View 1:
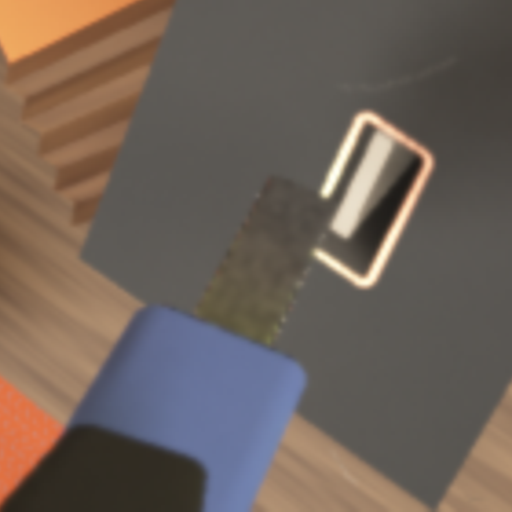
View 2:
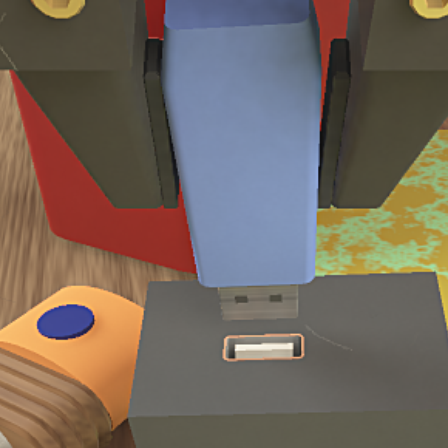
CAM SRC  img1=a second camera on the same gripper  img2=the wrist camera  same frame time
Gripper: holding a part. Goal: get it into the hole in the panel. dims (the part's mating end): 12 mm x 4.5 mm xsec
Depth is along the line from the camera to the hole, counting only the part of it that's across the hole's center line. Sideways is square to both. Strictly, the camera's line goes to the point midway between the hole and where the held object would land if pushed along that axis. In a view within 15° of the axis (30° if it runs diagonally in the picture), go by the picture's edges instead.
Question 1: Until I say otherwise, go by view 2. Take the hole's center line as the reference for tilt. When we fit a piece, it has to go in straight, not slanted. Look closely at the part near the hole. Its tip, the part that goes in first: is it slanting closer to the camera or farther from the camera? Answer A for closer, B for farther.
B

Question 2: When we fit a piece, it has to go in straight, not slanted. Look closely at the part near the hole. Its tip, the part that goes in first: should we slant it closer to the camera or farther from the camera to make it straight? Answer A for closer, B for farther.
A

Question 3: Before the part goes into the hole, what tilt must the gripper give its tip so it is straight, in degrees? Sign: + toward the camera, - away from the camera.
+13°

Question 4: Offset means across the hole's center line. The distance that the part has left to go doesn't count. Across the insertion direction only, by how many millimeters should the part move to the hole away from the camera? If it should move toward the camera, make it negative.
-2 mm

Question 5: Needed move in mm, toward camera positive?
2 mm
